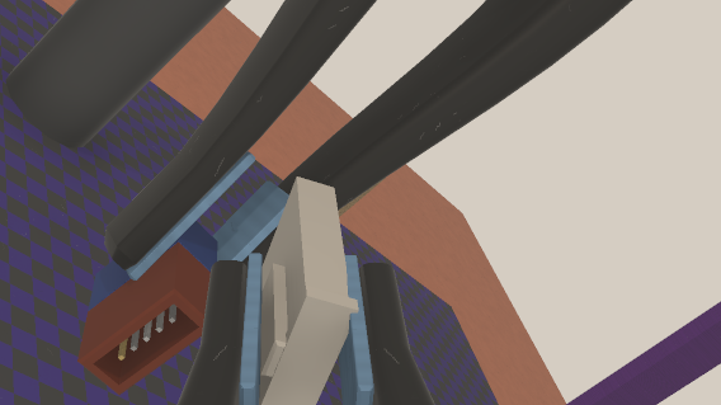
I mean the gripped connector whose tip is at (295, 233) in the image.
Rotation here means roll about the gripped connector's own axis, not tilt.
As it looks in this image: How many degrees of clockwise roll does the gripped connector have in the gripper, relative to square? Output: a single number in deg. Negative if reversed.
18
